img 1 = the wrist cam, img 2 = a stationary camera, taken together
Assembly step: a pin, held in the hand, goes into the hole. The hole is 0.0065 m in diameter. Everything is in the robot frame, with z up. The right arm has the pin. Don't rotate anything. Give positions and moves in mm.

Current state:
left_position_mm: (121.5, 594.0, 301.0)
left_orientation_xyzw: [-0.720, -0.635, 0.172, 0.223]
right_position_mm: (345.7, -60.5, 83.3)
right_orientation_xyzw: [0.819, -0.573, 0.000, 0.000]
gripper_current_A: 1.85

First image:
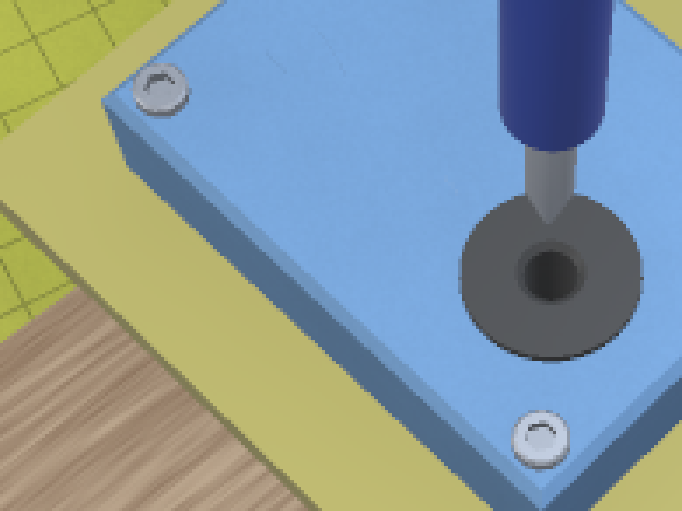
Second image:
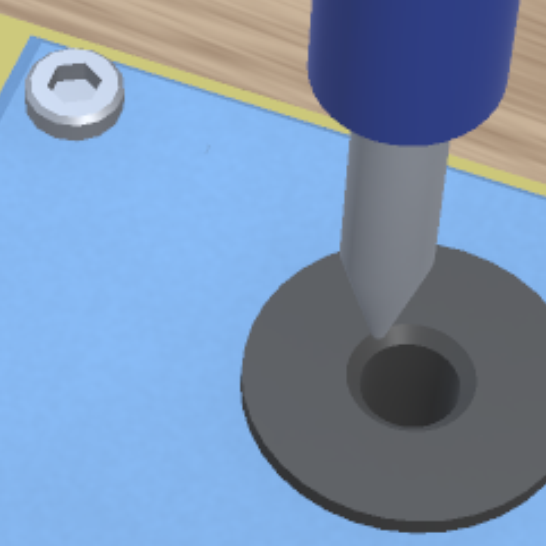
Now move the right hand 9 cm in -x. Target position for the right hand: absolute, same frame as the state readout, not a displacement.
(255.7, -60.5, 83.3)
